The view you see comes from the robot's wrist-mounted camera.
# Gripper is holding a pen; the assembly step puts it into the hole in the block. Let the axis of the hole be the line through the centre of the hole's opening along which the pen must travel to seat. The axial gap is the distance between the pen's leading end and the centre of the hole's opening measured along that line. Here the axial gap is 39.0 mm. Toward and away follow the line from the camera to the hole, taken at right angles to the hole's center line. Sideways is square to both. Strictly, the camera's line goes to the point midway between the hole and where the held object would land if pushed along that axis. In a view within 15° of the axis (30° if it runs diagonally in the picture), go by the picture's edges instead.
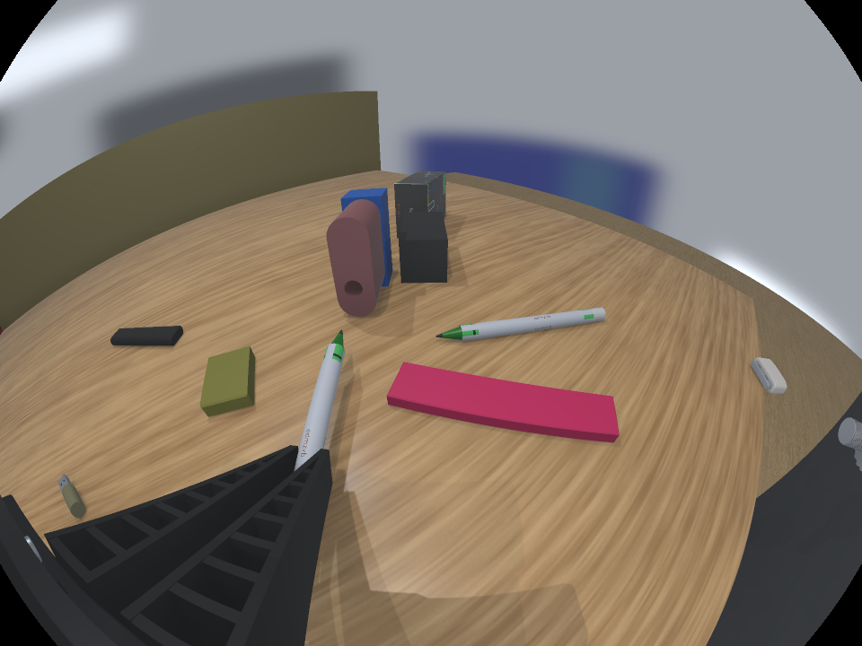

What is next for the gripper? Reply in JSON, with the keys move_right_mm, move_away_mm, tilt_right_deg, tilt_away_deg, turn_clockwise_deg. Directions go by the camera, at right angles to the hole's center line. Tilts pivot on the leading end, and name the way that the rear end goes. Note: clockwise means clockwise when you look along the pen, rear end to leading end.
{"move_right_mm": -2.7, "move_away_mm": -1.0, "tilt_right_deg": -3, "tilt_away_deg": -3, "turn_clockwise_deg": 0}

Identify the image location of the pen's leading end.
(341, 330)

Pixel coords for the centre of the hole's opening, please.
(353, 288)

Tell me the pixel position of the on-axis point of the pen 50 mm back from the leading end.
(320, 411)

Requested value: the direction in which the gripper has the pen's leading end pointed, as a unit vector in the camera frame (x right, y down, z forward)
[-0.02, -0.65, 0.76]

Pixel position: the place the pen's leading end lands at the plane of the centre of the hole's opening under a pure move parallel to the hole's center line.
(356, 291)
